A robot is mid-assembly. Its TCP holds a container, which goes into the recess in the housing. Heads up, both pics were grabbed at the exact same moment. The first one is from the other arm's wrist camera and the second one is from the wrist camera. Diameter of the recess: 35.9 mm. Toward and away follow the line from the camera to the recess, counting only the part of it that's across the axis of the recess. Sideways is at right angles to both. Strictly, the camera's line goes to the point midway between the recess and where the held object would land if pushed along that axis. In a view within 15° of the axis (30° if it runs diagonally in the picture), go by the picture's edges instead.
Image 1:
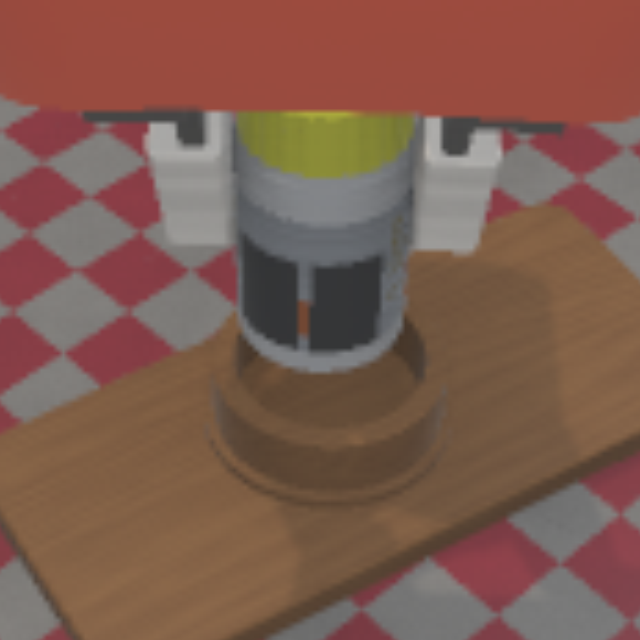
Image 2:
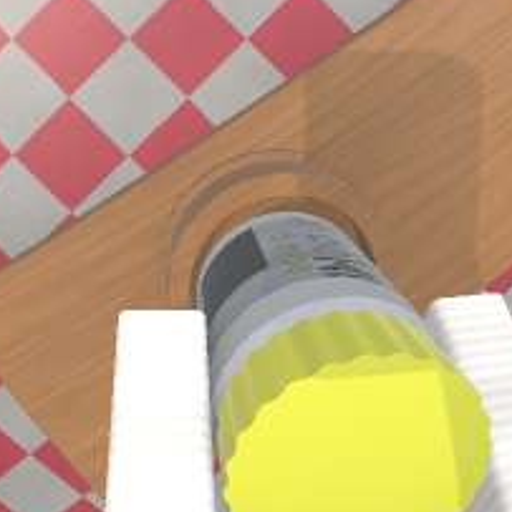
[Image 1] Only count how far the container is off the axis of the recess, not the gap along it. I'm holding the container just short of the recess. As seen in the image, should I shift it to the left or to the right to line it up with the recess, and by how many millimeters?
To the right, 2.0 mm
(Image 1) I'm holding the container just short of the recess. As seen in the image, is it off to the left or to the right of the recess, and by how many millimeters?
To the left, 2.0 mm
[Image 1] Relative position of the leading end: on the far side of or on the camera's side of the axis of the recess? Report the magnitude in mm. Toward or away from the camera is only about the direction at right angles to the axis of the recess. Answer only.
2.0 mm to the far side
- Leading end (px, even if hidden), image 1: (320, 319)
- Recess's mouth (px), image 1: (330, 355)
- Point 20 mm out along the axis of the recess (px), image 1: (333, 277)
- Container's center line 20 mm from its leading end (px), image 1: (322, 239)
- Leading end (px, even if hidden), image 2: (280, 290)
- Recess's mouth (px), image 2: (284, 287)
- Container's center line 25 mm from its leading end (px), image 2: (306, 348)
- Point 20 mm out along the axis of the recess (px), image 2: (304, 327)
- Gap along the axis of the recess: 7.4 mm
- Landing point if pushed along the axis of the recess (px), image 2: (274, 277)
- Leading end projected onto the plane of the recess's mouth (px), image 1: (319, 347)
